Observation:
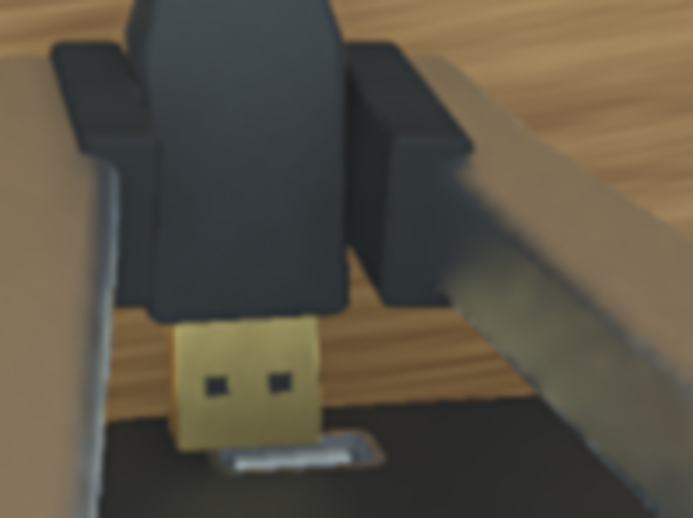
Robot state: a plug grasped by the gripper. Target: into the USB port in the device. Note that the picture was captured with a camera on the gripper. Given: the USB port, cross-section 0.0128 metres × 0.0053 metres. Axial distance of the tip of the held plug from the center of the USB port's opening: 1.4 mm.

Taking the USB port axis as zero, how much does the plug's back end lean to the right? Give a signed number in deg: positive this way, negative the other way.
0
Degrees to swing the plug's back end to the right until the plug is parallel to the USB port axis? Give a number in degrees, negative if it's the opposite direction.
0
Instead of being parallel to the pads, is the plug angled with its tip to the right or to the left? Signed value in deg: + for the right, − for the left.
4
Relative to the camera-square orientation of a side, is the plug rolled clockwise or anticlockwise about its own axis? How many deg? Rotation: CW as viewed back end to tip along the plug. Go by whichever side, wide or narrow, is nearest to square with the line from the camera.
11° anticlockwise
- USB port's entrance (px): (293, 451)
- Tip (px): (244, 437)
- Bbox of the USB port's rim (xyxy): [212, 434, 376, 469]
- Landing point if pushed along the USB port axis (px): (245, 453)
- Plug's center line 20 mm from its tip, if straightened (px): (237, 211)
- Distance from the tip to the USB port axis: 4.0 mm
